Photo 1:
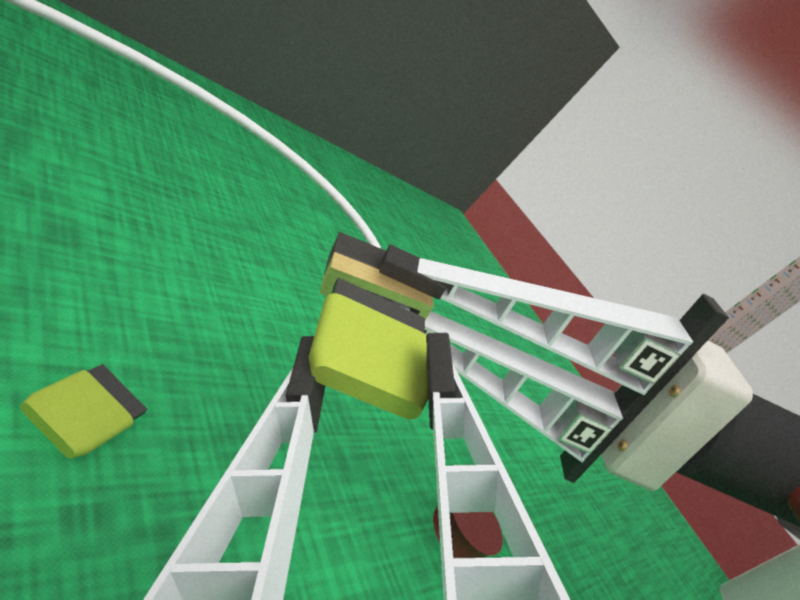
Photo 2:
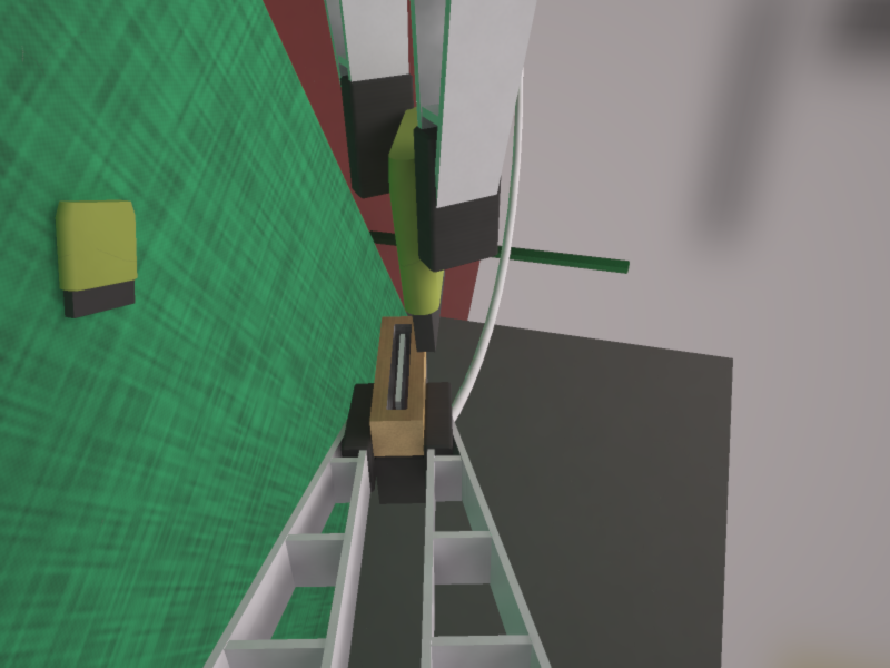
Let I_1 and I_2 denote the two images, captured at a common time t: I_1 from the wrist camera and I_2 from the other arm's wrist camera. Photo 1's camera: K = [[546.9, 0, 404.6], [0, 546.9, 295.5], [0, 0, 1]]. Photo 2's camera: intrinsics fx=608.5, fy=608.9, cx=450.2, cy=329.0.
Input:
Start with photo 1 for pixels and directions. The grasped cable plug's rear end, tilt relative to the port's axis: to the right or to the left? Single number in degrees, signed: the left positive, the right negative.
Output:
2
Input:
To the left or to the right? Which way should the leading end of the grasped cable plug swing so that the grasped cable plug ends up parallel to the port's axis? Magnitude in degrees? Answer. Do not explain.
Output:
Left, 2°
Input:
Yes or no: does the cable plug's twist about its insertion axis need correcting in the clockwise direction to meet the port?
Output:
No
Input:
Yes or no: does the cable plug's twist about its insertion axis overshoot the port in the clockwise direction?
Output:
Yes
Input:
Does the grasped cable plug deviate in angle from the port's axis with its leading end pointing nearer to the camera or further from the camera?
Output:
Nearer
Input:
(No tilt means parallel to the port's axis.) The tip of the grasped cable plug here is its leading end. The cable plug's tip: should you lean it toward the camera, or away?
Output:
away
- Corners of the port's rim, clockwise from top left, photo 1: (336, 278), (420, 310), (415, 320), (332, 289)
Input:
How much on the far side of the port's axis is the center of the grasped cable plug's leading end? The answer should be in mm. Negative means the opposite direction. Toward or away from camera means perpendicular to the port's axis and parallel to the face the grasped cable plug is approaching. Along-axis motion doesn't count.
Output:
-8.9
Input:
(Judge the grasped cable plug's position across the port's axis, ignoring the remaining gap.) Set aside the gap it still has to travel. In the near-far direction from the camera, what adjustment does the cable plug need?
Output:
Move it farther from the camera.
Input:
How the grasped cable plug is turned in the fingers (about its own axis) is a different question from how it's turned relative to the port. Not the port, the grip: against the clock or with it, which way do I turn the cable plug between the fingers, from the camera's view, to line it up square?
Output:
against
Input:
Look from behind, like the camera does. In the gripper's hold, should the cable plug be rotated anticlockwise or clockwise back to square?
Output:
It should be rotated anticlockwise by 31 degrees.
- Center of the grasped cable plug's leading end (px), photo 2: (432, 310)
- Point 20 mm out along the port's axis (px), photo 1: (374, 330)
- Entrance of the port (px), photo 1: (376, 300)
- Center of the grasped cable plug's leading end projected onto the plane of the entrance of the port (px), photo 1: (381, 280)
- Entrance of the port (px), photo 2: (400, 363)
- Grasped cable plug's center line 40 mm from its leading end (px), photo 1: (369, 381)
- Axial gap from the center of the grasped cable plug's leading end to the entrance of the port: 15.2 mm
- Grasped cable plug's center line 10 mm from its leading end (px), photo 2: (428, 276)
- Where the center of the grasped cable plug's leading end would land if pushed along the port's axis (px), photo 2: (433, 357)
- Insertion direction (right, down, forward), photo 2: [0.01, 0.80, 0.60]
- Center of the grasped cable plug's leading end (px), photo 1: (379, 302)
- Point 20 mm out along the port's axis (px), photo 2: (395, 299)
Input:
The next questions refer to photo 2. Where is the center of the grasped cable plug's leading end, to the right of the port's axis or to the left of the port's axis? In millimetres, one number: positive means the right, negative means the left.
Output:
8.8
